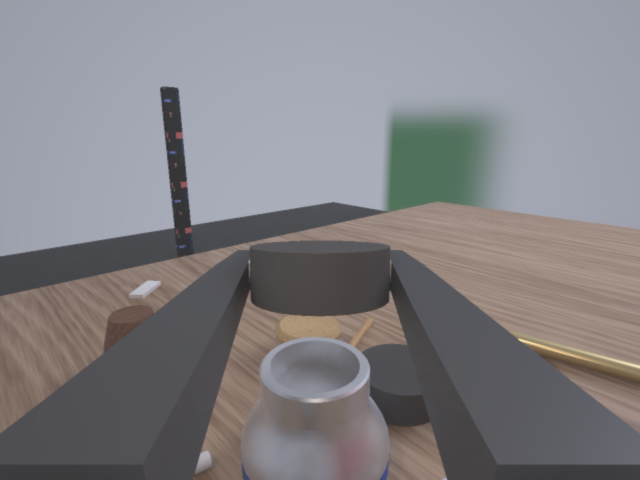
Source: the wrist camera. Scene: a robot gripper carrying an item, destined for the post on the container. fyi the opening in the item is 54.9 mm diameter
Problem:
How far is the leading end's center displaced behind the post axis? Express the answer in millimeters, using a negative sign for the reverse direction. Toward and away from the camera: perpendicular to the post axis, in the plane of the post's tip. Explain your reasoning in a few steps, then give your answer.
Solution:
Leading end at (320, 297), post at (314, 363)
Gap along the axis ≈ 43.0 mm
Pushed straight on, it lands at (320, 385)
Its miss has a component of 22.1 px toward the viewer
Scale that way ≈ 1.28 px/mm
Offset = 22.1 / 1.28 = 17.3 mm
Answer: -17.3

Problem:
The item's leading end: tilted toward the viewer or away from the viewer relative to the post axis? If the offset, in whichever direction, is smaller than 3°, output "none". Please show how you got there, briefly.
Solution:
If it were straight, the item would be seen about 66° from end-on
It's seen about 77° from end-on
Its upper end leans 77 - 66 = 11° away from the viewer, so its leading end points toward the viewer
Answer: Toward

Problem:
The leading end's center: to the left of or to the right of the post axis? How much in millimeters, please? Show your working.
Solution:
Leading end at (320, 297), post at (314, 363)
Gap along the axis ≈ 43.0 mm
Pushed straight on, it lands at (320, 385)
Its miss has a component of 5.1 px to the right
Scale that way ≈ 2.12 px/mm
Offset = 5.1 / 2.12 = 2.4 mm
Answer: 2.4 mm right
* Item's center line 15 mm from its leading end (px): (319, 262)
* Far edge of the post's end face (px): (315, 337)
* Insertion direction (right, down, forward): [0.00, 0.96, 0.26]
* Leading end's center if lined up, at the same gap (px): (314, 282)
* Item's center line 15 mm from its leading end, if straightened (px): (320, 264)
